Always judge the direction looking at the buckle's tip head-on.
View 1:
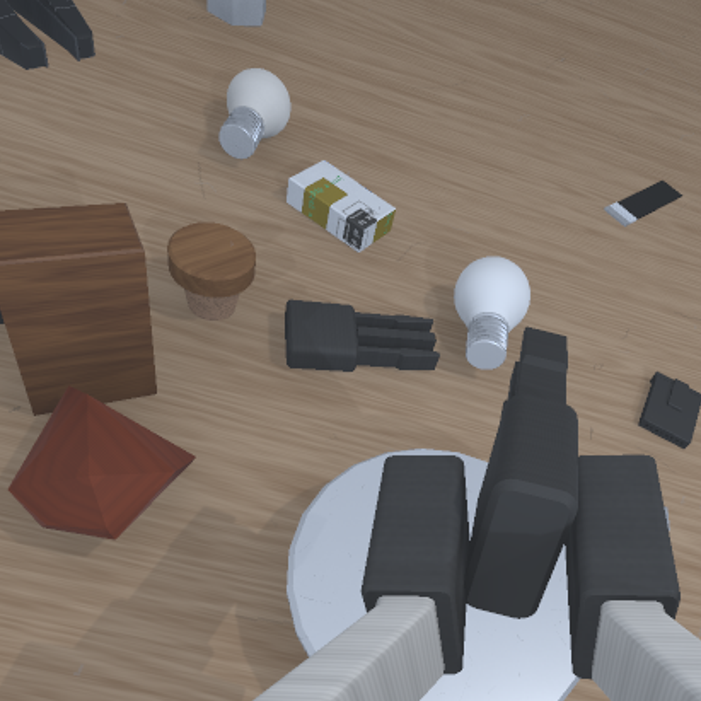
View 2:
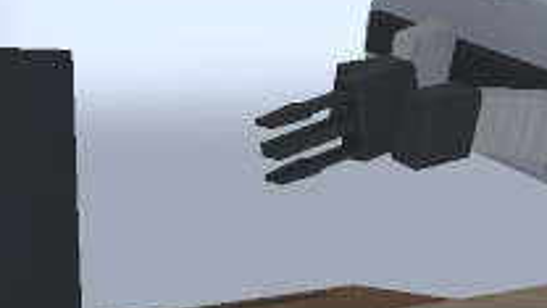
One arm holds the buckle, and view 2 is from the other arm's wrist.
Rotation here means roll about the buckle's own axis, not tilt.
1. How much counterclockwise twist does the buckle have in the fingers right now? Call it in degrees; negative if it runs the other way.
14
